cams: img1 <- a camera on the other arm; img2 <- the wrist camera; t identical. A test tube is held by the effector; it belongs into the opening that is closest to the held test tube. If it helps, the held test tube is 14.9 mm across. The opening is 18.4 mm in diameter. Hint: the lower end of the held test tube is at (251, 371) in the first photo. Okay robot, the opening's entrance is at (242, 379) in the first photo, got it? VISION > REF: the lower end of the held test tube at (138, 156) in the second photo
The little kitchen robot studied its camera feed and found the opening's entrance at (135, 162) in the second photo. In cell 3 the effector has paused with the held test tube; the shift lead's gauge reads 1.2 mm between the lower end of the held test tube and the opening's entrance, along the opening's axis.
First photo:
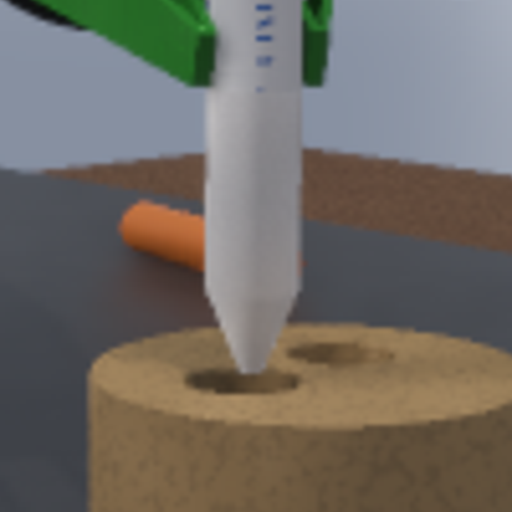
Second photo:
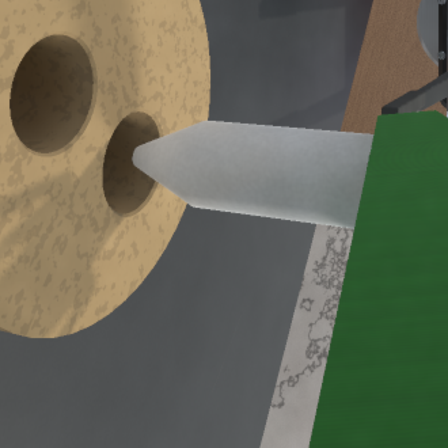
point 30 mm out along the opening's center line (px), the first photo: (244, 191)
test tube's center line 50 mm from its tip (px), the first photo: (254, 56)
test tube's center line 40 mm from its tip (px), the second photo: (346, 178)
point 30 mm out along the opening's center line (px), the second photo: (284, 179)
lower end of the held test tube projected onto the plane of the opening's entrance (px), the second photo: (133, 155)
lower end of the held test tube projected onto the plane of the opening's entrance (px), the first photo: (251, 378)
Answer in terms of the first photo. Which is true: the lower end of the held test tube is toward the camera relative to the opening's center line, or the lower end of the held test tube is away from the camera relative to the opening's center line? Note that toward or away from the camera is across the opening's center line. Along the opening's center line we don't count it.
away
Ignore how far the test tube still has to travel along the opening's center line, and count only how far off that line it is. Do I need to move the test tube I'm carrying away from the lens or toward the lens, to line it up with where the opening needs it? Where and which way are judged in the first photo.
I need to move it toward the lens.
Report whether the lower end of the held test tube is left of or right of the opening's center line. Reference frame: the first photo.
right
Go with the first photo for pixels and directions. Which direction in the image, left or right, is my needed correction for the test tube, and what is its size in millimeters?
Left, 1.4 mm
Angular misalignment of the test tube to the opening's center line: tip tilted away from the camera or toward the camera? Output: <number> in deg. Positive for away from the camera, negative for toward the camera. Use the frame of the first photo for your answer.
0
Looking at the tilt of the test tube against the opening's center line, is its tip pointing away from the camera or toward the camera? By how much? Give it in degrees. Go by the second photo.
0 degrees
